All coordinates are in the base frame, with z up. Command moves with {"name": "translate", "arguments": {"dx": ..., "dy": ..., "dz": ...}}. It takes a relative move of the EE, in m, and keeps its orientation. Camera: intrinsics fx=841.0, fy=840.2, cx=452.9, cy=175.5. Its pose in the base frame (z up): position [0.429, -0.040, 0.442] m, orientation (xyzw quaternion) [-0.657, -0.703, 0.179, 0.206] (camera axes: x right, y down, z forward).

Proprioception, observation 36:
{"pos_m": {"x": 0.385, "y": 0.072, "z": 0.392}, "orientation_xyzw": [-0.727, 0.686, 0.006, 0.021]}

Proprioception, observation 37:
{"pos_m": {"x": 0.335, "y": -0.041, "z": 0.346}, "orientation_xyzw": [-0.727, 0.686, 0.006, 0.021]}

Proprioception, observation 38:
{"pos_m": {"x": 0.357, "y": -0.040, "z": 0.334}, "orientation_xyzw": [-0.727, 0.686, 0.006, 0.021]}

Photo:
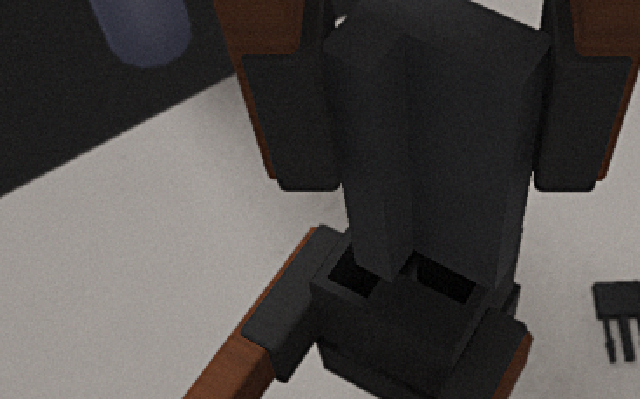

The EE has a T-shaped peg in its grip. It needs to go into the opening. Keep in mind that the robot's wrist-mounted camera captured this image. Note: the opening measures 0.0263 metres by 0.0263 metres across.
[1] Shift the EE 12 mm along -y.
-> {"name": "translate", "arguments": {"dx": 0.000, "dy": -0.012, "dz": 0.000}}
